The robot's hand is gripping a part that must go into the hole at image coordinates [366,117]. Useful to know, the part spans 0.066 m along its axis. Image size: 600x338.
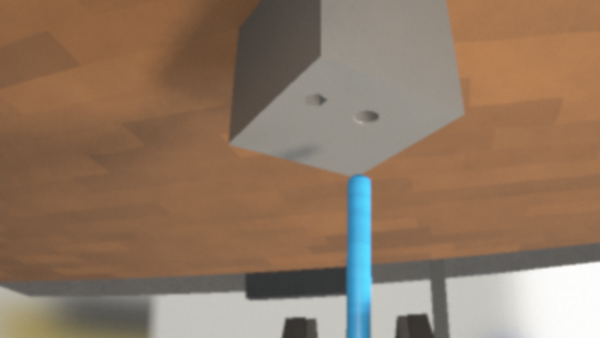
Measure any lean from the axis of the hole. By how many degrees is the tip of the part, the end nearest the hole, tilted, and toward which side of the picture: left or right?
2° to the right
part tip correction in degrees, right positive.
-2
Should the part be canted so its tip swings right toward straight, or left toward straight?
Left
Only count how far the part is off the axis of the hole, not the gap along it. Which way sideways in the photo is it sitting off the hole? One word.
left
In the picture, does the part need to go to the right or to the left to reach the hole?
It needs to go to the right.
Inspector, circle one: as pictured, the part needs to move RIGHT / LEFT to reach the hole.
Right
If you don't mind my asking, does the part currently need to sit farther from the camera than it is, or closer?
closer
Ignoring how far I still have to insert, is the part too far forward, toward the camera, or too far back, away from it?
It's too far back.
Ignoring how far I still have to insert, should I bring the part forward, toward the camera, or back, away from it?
I should bring it forward.
